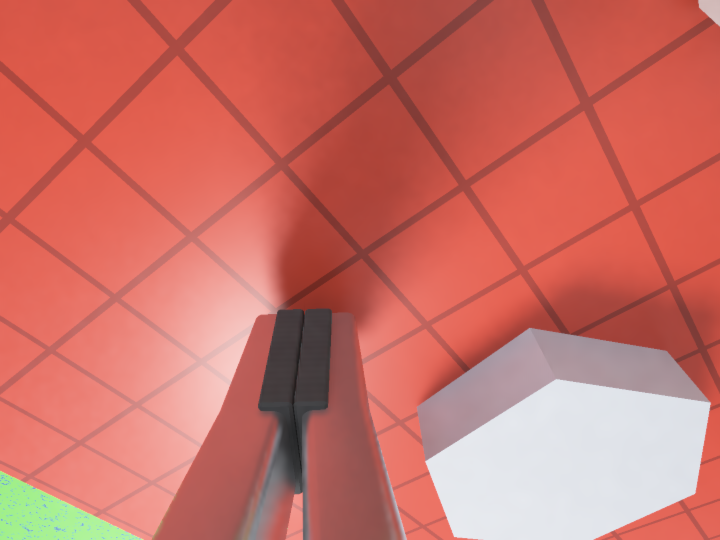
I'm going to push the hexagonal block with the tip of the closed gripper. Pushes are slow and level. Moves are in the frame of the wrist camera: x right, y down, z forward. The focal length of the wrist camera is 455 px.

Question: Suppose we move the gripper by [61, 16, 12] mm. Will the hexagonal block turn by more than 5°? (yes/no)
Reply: yes

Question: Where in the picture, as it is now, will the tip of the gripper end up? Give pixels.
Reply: [563, 410]

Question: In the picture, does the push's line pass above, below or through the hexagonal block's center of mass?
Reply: Above it
